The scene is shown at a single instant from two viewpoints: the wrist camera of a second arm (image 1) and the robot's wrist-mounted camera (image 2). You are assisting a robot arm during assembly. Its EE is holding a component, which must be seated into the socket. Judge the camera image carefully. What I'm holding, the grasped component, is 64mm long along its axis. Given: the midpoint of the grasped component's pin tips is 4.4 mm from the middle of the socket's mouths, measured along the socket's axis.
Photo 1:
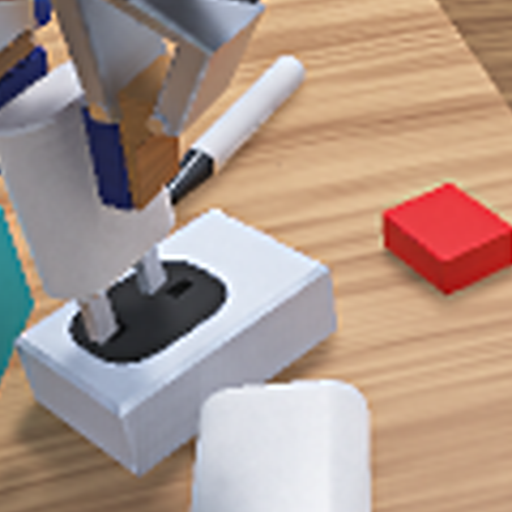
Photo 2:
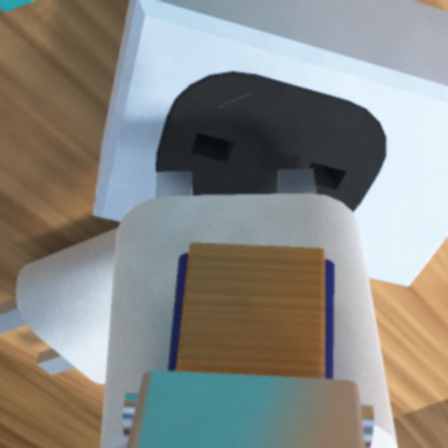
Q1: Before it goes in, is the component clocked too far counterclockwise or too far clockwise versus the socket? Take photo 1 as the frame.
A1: counterclockwise
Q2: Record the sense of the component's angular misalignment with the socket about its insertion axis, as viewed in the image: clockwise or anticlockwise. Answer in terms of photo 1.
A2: anticlockwise
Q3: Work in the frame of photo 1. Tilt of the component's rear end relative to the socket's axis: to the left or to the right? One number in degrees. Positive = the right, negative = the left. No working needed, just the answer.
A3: -3
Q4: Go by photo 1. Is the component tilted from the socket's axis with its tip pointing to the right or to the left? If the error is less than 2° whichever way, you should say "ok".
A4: Right
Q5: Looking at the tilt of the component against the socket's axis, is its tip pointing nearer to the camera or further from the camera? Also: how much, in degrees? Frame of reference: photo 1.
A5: 6° nearer
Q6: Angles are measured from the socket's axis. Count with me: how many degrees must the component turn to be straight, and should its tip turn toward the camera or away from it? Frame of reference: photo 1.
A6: 6 degrees, away from the camera.
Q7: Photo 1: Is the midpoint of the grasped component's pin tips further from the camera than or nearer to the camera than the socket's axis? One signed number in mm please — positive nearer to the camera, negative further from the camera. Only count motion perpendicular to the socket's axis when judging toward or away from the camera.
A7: 4
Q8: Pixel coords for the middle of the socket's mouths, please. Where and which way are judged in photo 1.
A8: [148, 309]
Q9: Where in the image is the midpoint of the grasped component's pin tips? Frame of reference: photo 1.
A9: [130, 311]
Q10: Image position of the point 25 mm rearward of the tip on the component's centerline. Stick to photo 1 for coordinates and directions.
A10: [102, 229]
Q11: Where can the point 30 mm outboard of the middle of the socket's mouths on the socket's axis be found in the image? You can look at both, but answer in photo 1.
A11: [123, 216]
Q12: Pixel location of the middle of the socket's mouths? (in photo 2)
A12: [269, 162]
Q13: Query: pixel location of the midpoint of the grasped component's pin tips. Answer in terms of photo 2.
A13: [234, 178]
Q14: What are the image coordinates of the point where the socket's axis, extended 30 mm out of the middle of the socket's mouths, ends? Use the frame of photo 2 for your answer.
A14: [270, 289]
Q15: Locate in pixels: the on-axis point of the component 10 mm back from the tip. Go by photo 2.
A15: [236, 214]
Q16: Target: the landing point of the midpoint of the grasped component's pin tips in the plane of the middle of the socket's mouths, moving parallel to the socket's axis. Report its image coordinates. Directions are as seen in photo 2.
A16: [235, 161]
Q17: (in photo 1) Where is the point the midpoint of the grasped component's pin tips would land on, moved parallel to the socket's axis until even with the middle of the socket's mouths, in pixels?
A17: [133, 324]
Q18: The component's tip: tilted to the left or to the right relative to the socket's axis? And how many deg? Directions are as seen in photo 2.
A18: 3° left
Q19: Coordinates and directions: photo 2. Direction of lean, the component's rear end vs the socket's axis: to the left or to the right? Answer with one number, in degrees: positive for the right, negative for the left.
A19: 3
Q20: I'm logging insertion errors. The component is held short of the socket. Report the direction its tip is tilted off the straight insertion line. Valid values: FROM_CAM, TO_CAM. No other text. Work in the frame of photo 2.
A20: FROM_CAM
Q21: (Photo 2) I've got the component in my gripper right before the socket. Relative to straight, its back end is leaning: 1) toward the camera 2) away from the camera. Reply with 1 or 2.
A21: 1
